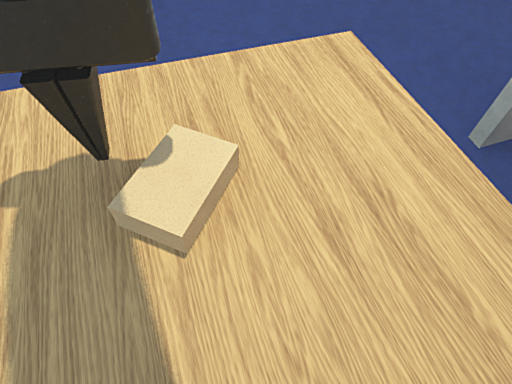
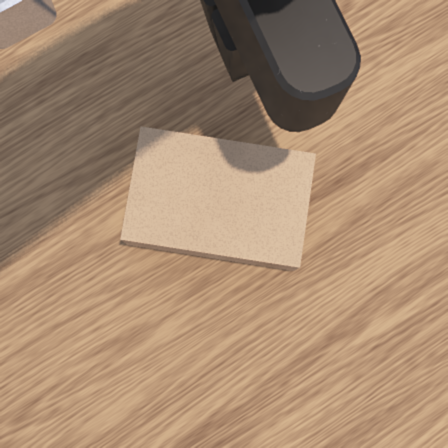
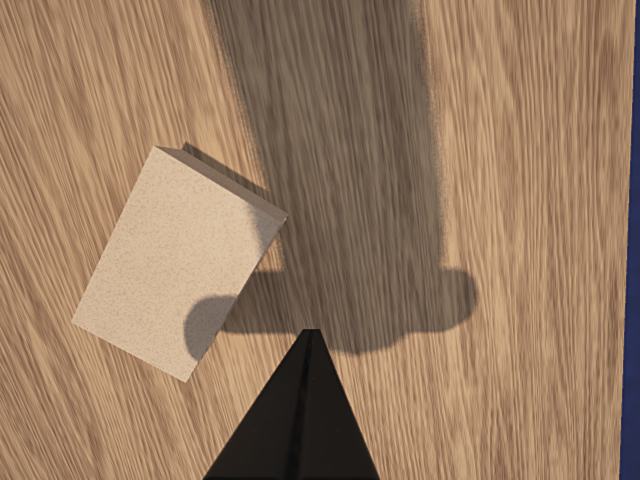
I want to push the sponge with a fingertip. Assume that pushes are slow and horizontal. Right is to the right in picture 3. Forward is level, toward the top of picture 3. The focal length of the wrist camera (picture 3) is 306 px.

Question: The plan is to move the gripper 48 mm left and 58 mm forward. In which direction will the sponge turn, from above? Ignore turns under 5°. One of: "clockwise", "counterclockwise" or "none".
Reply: counterclockwise
